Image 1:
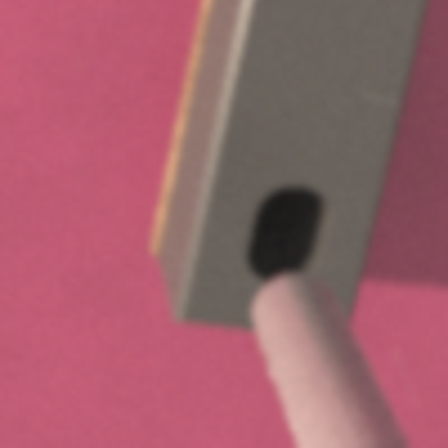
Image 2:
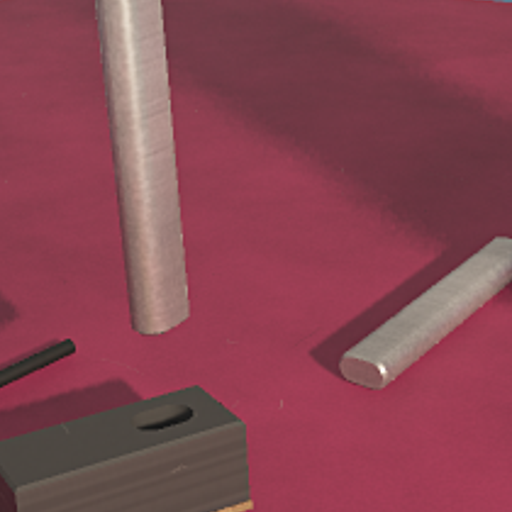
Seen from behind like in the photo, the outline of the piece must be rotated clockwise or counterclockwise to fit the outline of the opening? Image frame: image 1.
clockwise
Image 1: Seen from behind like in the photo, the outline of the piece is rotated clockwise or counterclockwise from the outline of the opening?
counterclockwise
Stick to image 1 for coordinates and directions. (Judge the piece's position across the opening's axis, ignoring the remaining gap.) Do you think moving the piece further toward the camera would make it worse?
Yes
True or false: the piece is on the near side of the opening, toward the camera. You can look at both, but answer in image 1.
True
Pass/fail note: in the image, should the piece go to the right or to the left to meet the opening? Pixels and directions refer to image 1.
To the right
